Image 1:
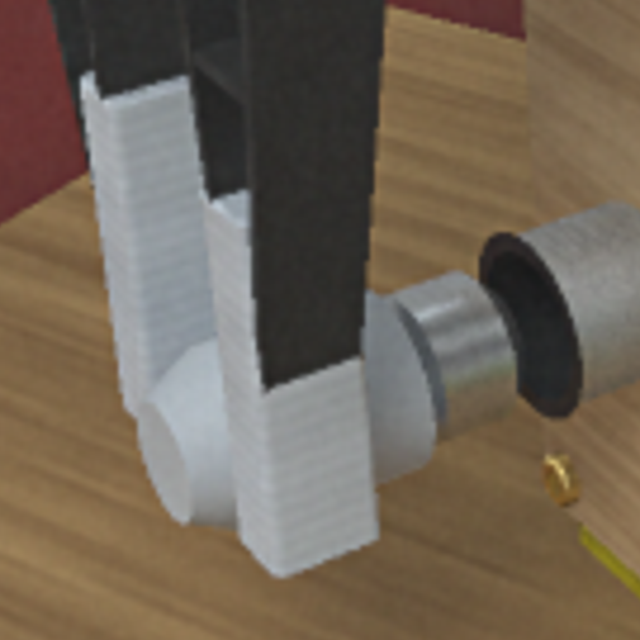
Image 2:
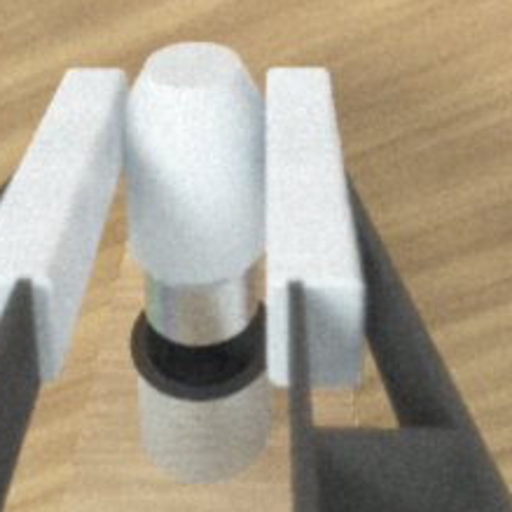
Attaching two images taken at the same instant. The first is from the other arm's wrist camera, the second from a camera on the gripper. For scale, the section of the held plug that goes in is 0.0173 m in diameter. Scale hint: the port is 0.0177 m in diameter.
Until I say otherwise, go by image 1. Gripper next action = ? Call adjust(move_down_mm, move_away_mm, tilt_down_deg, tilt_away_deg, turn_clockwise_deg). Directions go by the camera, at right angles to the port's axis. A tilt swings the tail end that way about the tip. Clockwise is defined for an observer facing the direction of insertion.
adjust(0.0, 0.0, 0, 0, 0)
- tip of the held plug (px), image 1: (496, 337)
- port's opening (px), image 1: (529, 326)
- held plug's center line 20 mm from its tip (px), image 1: (338, 396)
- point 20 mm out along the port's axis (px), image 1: (373, 383)
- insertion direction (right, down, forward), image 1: [0.85, -0.26, 0.46]
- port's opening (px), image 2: (203, 334)
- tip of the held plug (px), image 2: (202, 311)
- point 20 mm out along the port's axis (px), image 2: (198, 219)
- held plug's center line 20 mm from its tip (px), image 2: (197, 194)
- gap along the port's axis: 0.42 cm
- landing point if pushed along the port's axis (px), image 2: (203, 334)
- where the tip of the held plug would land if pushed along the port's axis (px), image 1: (529, 326)
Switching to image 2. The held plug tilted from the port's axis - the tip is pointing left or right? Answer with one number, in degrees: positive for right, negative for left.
0
